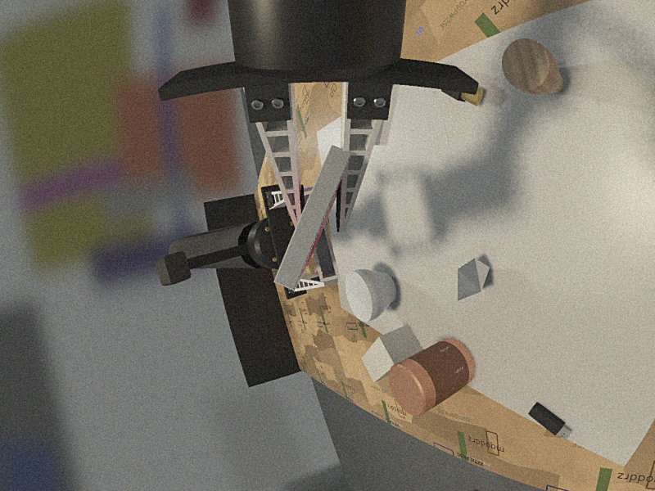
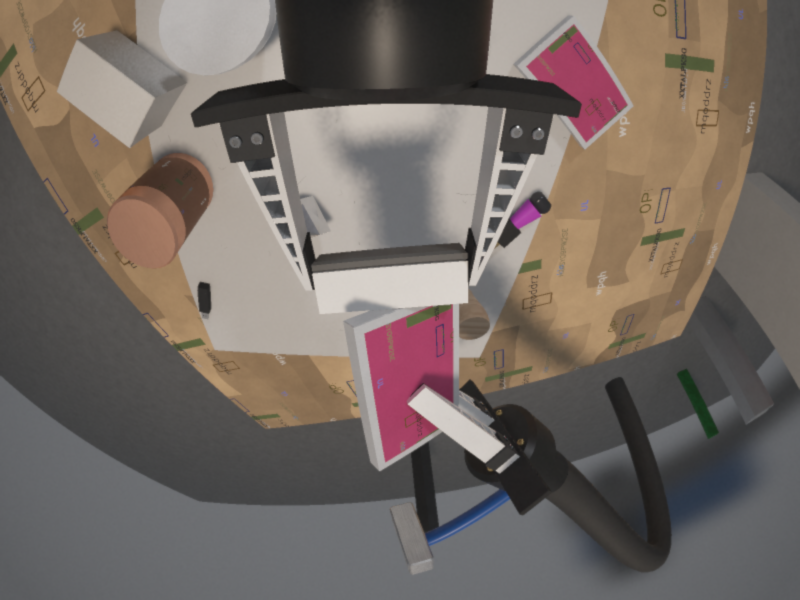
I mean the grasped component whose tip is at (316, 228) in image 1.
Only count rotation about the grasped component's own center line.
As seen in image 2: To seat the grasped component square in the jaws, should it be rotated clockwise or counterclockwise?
Clockwise
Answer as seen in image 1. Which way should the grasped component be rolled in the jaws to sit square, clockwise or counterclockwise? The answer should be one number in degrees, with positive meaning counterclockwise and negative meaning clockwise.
24
